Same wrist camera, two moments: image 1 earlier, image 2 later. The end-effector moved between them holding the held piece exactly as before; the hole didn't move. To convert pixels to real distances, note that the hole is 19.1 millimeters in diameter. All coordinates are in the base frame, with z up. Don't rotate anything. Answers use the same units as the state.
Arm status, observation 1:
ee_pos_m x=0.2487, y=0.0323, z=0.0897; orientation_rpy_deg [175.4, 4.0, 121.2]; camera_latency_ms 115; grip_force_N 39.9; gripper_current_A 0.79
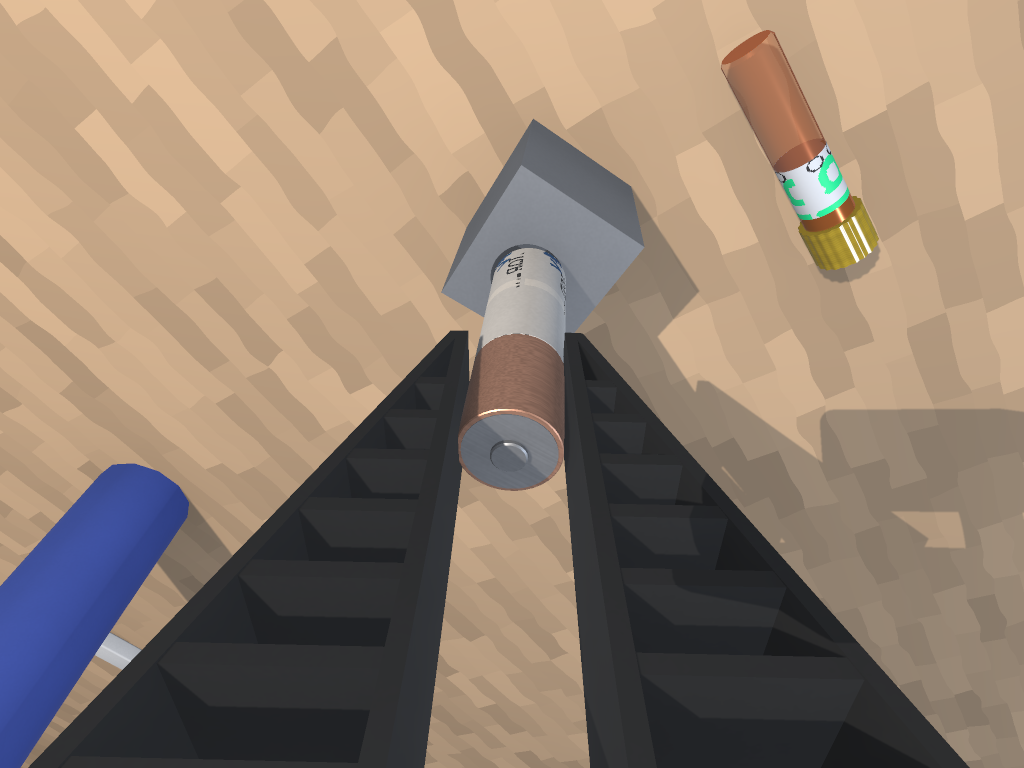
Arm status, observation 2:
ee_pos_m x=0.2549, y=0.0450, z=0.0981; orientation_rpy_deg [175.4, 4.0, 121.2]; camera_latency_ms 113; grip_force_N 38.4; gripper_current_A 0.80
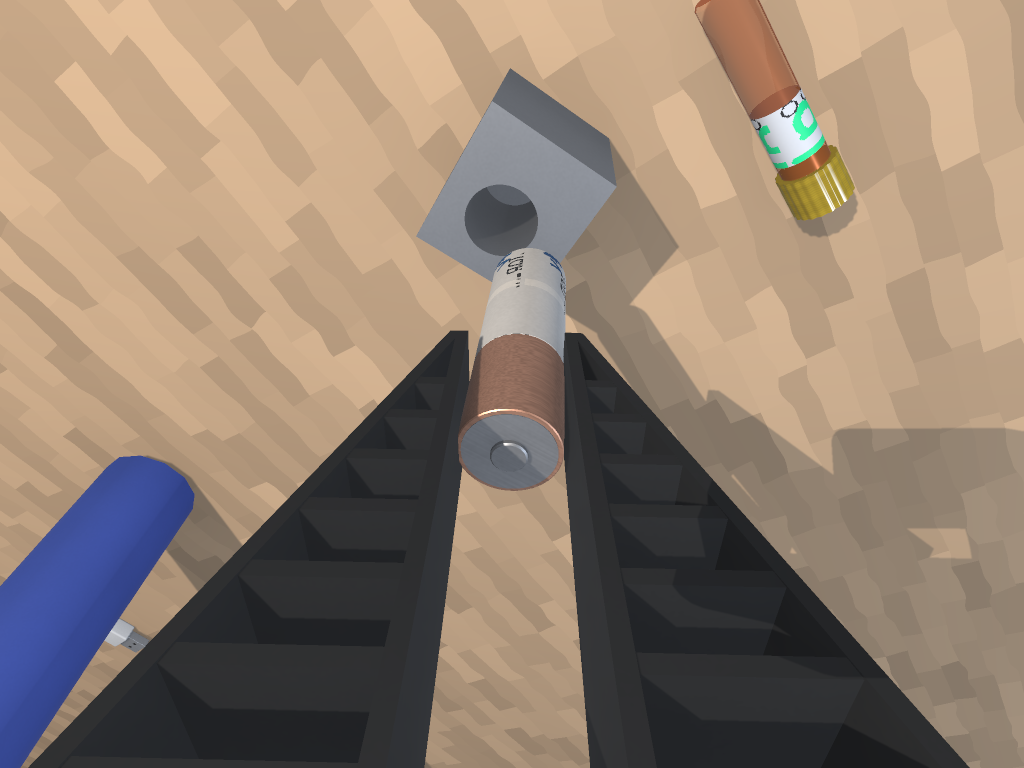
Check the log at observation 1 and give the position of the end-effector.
x=0.2487, y=0.0323, z=0.0897
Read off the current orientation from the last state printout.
[175.4, 4.0, 121.2]
